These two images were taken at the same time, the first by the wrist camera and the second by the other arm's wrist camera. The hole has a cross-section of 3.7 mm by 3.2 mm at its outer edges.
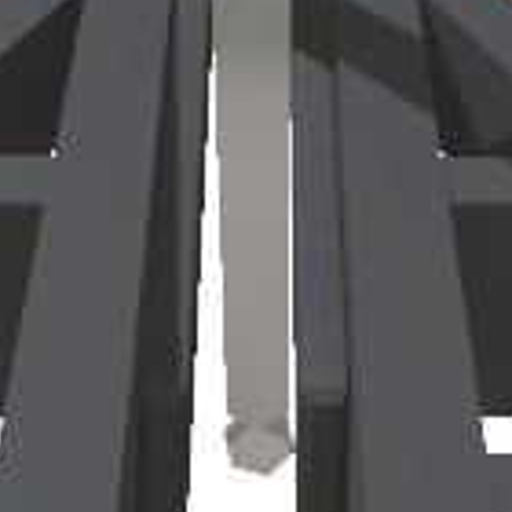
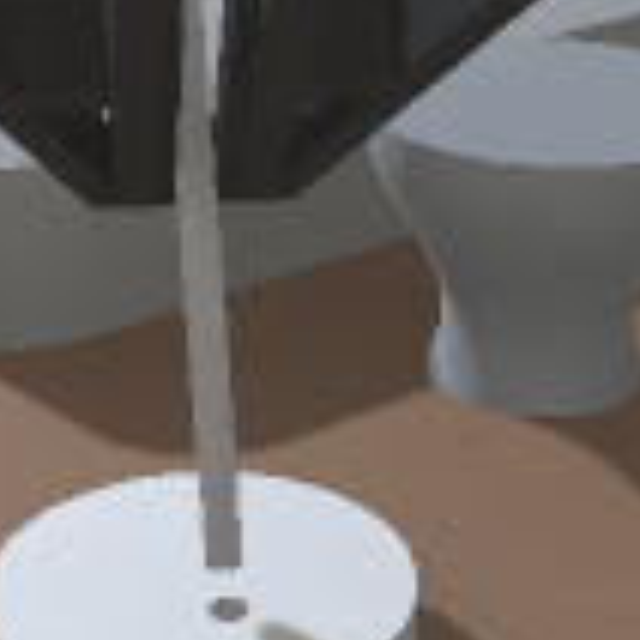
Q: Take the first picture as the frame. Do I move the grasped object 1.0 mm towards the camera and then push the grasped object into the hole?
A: Not yet. Tilt the grasped object's upper end 9° towards the camera, pivoting on its tip. Turn it 14° counterclockwise, as seen from its upper end. Then make that move, and guide it straight in.
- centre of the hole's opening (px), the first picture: x=260, y=440
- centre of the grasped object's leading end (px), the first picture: x=257, y=398
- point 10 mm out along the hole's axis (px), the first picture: x=264, y=382
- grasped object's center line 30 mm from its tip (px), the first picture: x=252, y=70
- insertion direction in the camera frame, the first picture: [-0.10, 0.50, 0.86]
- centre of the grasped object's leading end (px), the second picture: x=224, y=564
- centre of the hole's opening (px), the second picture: x=229, y=609
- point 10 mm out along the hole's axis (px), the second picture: x=226, y=506
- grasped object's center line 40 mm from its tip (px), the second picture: x=187, y=77
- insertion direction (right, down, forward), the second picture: [-0.02, 0.85, 0.52]
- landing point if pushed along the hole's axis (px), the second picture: x=225, y=602
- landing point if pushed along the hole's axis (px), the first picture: x=255, y=420
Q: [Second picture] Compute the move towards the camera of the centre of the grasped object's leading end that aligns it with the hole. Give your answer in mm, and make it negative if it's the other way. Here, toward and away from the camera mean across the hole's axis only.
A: 1.0
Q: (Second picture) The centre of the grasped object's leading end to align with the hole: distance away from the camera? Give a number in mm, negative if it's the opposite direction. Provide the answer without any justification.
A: -1.0
